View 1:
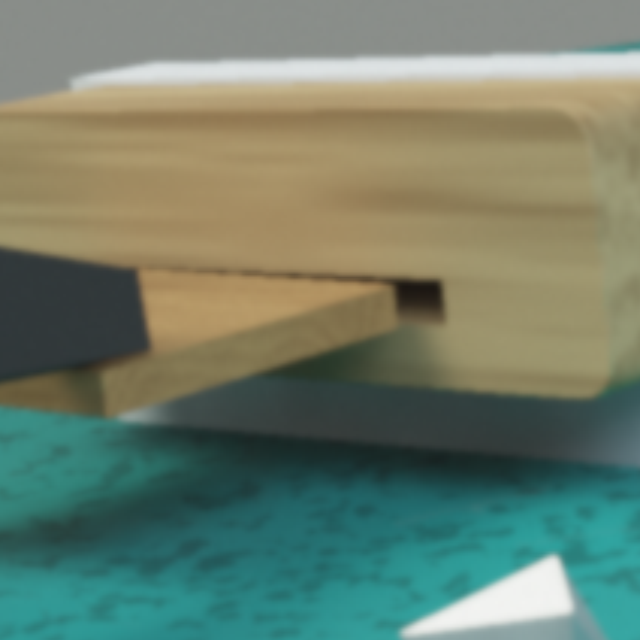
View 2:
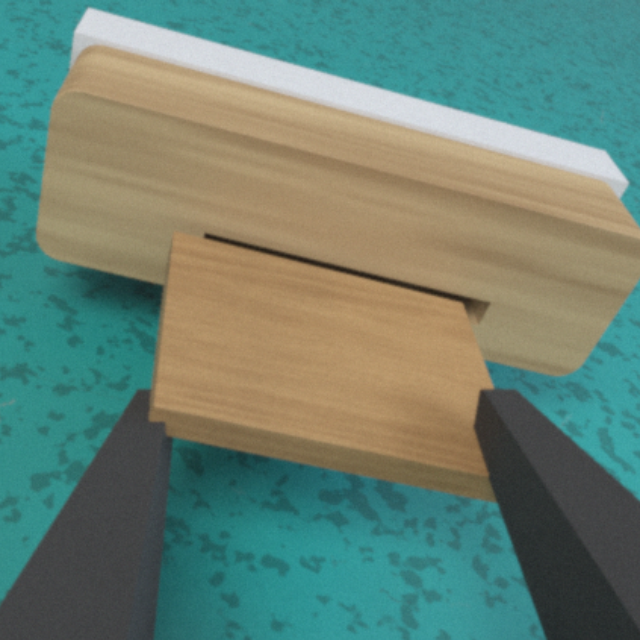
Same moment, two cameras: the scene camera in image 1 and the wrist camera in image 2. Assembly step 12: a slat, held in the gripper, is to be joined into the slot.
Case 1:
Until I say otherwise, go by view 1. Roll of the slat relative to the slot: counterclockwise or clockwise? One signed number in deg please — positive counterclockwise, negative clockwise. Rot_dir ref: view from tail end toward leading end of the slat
-1

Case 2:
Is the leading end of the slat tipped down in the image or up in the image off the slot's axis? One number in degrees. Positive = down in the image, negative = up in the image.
0

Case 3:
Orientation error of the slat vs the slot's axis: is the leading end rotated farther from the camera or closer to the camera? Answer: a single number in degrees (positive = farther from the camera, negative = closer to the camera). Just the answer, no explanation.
2

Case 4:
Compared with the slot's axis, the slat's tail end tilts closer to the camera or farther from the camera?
Closer

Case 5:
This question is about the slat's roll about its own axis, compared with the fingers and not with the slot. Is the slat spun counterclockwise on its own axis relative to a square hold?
No

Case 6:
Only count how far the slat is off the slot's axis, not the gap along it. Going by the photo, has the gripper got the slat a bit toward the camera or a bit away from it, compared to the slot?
A bit away from the camera, 6 mm.

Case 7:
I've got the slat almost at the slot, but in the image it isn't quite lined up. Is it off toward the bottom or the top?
top

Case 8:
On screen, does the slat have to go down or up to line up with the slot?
Down
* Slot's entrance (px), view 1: (274, 295)
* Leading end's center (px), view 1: (225, 294)
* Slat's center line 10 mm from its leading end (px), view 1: (173, 309)
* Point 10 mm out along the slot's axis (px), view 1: (221, 309)
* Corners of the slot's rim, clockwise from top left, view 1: (116, 266), (442, 279), (447, 326), (122, 309)
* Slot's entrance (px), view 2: (346, 280)
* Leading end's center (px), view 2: (318, 279)
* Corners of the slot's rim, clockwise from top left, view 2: (204, 232), (491, 302), (478, 325), (197, 258)
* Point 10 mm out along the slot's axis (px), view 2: (350, 307)
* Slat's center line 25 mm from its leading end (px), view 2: (328, 353)
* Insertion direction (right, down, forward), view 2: [0.03, -0.63, 0.77]
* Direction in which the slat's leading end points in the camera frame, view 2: [0.00, -0.64, 0.77]
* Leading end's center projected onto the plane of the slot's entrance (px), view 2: (317, 271)
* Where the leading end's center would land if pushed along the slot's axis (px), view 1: (240, 290)
